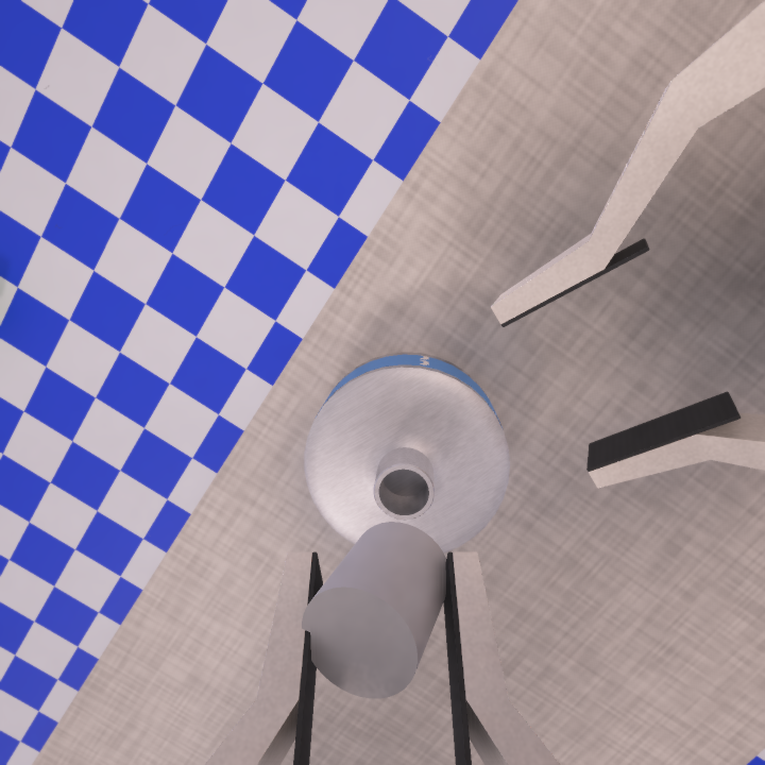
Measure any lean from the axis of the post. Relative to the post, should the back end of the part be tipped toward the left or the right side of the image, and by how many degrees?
Toward the right side, 16 degrees
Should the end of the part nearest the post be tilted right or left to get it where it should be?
left
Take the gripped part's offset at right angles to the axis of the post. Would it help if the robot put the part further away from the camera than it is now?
No
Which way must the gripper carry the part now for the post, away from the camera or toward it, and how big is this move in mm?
Toward the camera, 5 mm.
